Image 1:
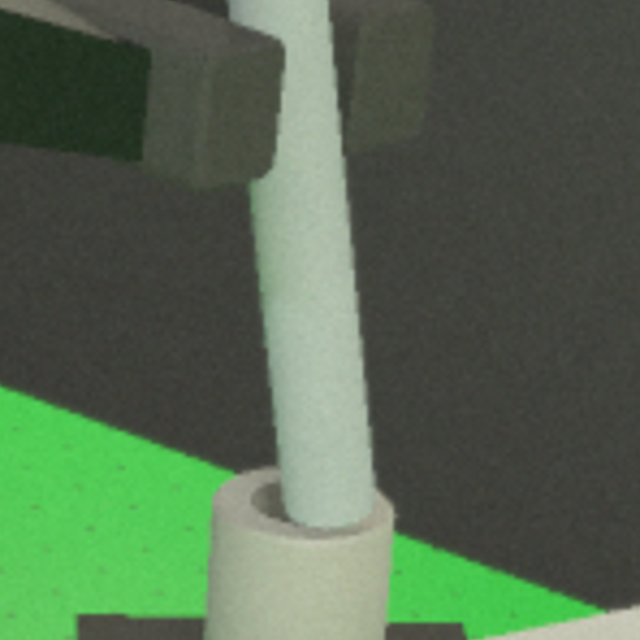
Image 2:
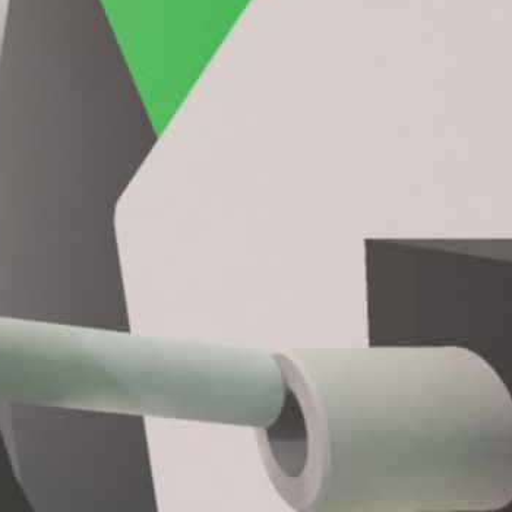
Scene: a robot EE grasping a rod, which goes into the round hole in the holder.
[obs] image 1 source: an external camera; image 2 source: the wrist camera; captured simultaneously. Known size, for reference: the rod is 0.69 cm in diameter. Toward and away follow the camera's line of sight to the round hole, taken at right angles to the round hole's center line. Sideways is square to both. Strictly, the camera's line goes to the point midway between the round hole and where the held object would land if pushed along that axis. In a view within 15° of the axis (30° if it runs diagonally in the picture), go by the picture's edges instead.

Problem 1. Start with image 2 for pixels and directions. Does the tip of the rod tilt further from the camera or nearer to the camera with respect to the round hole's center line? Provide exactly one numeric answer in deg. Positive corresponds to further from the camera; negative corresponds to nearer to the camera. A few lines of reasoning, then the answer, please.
If it were straight, the rod would be seen about 65° from end-on
It's seen about 54° from end-on
Its tail end leans 65 - 54 = 11° nearer to the camera, so its tip points further from the camera
Answer: 11
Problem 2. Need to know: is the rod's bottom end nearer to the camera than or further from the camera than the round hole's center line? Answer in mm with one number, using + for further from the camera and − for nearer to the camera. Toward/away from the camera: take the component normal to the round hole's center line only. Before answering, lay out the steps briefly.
Image 2: tip at (267, 389), round hole at (285, 428)
Image 1: tip at (331, 511), round hole at (303, 502)
Let g be the gap along the axis, d the offset away from image 2's camera, and s the offset downward in image 2
s ≈ -3.4 mm
In image 2 it looks 1.0 mm out along the axis: 0.91 g + 0.42 d + 0.01 s = 1.0
In image 1 it looks 2.1 mm across the axis (right is positive): 0.92 d - 0.38 s = 2.1
Solving: g = 0.7 mm, d = 0.9 mm
Answer: 0.9
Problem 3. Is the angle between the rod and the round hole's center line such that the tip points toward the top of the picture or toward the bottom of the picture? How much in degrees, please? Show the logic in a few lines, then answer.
Tip at (267, 389)
20 mm back along its center line: (70, 366)
If it were straight, that would be at (56, 391)
The difference has a component of 23.4 px toward the top of the picture
At about 11.71 px/mm, that's 23.4 / 11.71 = 2.0 mm
Its tail end leans asin(2.0 / 20) = 6° that way, so its tip points toward the bottom of the picture
Answer: Down, 6 deg
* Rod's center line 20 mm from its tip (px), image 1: (307, 282)
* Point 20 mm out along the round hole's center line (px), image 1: (320, 256)
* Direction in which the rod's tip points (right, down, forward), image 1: [0.01, 0.76, 0.64]
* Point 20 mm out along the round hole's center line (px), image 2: (69, 431)
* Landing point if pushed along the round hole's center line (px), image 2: (275, 389)
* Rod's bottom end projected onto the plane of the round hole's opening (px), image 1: (330, 520)
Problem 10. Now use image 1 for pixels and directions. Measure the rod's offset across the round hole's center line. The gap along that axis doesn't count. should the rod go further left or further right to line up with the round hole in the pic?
further left
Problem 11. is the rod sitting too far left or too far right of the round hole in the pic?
too far right
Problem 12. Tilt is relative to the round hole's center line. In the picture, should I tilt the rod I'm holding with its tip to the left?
Yes
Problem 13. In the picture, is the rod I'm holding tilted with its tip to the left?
No
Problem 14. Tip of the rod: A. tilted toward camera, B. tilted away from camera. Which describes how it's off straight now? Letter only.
B
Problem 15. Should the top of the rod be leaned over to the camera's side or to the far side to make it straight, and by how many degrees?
To the far side, 10 degrees.
